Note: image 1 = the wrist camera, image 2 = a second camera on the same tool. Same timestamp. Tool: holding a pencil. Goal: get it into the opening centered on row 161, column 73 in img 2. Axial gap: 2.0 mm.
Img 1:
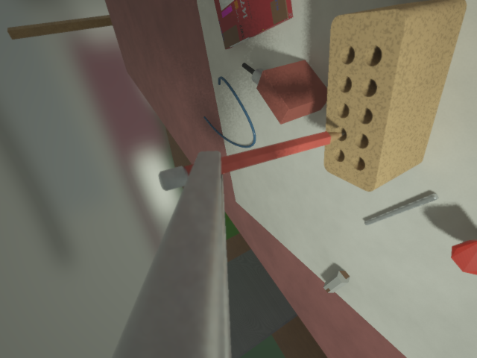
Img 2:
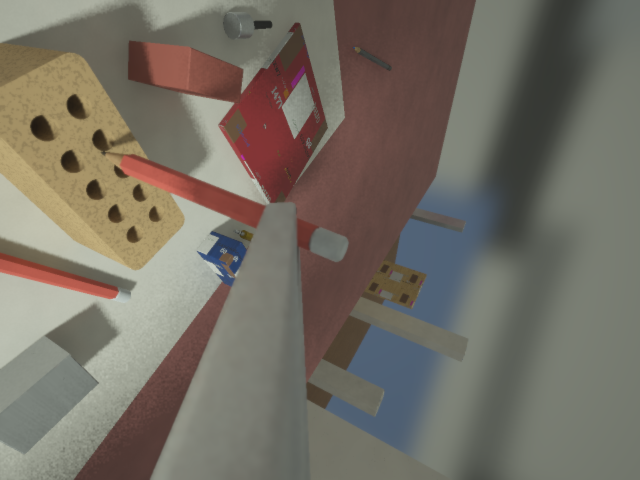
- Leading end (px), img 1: (344, 133)
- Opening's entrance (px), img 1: (361, 141)
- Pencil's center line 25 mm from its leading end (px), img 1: (312, 141)
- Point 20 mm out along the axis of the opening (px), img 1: (336, 152)
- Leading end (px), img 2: (101, 152)
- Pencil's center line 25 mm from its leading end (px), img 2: (147, 171)
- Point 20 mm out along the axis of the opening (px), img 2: (106, 172)
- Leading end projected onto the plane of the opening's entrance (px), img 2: (98, 151)
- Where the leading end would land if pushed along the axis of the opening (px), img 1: (347, 132)

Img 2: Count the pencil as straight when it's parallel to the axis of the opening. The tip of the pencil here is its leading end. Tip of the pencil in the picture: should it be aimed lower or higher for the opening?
lower

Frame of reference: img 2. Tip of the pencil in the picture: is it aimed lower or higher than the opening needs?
higher

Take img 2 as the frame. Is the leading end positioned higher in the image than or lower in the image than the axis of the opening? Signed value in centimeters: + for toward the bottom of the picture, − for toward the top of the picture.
-0.69

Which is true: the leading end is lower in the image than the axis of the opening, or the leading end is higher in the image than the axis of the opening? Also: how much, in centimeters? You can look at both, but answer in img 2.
Higher, 0.69 cm

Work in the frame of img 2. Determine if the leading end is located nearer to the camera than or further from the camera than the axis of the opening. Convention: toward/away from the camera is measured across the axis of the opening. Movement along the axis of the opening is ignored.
Further

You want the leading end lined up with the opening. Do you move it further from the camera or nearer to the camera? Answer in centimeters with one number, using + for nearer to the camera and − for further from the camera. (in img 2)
0.77

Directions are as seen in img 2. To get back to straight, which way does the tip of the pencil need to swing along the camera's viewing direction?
Away from the camera

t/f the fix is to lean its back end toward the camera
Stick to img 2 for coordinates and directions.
true

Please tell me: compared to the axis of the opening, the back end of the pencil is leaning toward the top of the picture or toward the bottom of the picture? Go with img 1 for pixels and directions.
Up
